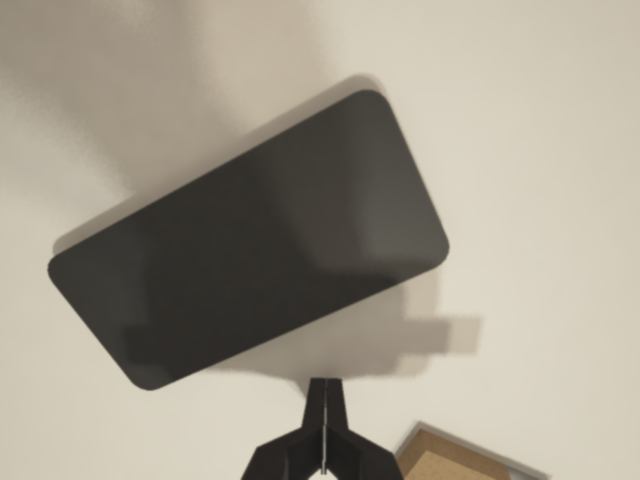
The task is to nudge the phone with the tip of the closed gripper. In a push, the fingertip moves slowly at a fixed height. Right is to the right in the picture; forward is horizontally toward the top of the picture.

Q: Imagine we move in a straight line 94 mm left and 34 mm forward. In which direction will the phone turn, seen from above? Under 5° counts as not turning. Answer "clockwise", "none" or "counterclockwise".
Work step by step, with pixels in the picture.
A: The push goes from (325, 397) to (99, 325).
In the picture, it goes mostly left.
The center of mass is at (245, 257).
The push's line passes below the center of mass.
Pushing left, below the center of mass, turns it clockwise.
Answer: clockwise
